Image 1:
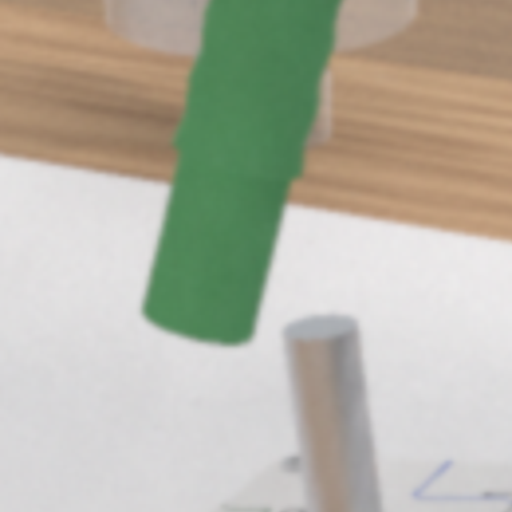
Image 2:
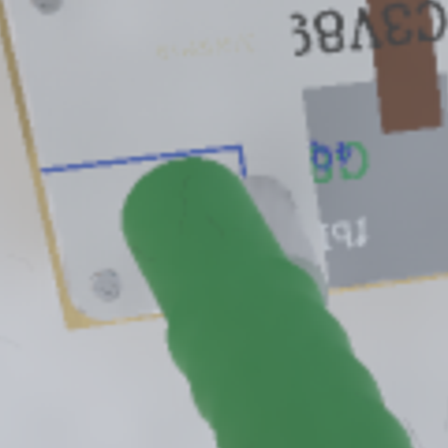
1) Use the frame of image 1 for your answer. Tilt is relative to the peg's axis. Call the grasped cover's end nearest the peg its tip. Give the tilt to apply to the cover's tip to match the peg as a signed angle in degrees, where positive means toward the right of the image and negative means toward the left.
+21°
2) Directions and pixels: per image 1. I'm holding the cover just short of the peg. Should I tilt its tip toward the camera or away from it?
Away from the camera.
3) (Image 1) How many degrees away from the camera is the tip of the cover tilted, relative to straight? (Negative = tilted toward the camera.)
-2°
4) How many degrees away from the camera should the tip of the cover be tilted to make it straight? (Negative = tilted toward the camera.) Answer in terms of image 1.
2°
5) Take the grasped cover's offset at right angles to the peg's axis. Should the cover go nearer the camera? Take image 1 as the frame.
No
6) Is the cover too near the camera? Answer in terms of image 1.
Yes
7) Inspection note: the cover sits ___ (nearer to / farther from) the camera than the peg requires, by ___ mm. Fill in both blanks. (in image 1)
Nearer to, 3.5 mm
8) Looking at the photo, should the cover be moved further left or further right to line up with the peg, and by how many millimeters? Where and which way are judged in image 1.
Further right, 15.5 mm
